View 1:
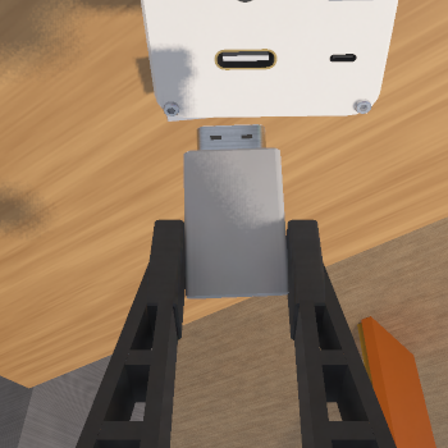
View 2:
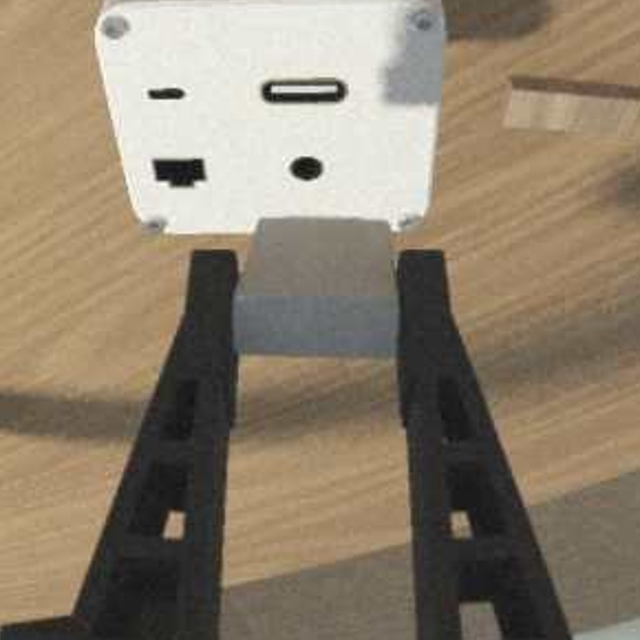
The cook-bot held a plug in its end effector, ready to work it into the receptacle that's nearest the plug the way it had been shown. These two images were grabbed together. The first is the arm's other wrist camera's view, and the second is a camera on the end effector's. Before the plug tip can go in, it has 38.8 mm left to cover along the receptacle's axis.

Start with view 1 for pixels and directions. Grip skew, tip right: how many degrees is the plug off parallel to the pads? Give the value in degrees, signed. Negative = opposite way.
-2
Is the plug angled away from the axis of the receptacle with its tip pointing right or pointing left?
left
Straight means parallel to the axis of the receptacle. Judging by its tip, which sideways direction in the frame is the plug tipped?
Left
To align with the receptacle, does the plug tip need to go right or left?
right
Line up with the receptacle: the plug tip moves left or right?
right
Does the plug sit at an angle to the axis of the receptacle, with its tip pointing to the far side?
no
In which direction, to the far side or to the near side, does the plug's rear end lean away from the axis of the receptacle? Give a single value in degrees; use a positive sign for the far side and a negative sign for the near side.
29
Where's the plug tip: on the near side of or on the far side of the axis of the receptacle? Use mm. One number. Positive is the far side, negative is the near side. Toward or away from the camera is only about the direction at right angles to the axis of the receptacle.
-3.4
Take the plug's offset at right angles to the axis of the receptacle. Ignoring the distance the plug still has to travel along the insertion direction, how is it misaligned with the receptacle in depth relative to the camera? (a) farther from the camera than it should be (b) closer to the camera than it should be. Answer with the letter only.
b
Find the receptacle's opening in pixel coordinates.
(245, 59)
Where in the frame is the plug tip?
(230, 129)
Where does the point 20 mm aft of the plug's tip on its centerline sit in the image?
(233, 200)
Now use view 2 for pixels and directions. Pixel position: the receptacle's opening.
(303, 91)
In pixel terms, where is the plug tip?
(324, 229)
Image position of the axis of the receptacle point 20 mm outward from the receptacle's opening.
(302, 151)
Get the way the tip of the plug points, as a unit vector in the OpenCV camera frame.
[0.04, -0.26, 0.97]
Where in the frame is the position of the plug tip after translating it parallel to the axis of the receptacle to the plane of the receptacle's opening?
(323, 102)
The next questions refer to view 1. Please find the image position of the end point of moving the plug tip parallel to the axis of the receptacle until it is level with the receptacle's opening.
(231, 50)
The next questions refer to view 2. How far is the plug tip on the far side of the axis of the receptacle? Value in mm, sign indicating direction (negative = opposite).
3.4
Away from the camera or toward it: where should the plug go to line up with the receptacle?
Toward it
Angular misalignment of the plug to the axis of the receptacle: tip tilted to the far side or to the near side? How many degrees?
29° to the far side
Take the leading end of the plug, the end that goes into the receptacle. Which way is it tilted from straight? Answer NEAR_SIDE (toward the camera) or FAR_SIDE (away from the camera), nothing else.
FAR_SIDE
